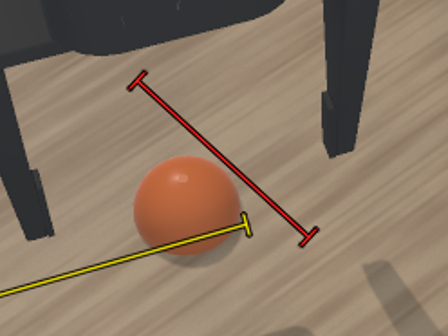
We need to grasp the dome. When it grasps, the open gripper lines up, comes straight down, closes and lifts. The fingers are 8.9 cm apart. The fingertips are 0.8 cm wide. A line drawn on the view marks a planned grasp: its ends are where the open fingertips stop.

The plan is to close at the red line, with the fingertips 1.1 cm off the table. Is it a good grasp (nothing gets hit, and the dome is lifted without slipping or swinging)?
No
